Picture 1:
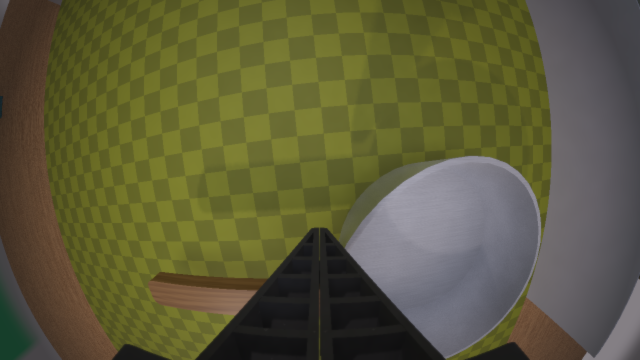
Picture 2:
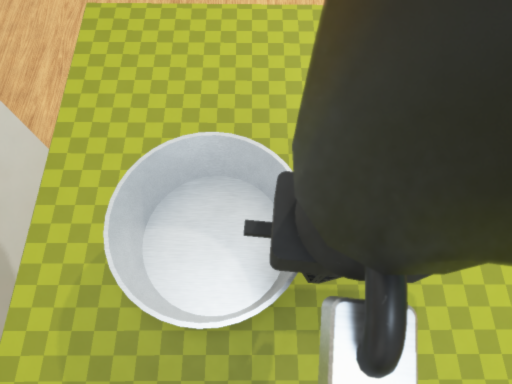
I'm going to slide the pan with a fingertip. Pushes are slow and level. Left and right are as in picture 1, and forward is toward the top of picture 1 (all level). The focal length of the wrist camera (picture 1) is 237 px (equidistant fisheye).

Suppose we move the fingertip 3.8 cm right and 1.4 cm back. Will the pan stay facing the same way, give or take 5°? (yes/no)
yes

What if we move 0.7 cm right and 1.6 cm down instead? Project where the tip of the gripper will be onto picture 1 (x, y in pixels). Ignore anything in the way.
[329, 231]

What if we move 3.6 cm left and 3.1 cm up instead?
[241, 267]

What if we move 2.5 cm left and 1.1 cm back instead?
[276, 257]

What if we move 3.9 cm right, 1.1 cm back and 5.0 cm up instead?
[412, 309]

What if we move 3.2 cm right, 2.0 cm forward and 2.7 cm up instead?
[389, 223]

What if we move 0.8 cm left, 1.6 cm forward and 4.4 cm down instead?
[307, 197]

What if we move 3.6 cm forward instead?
[319, 179]

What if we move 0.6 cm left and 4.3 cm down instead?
[311, 218]
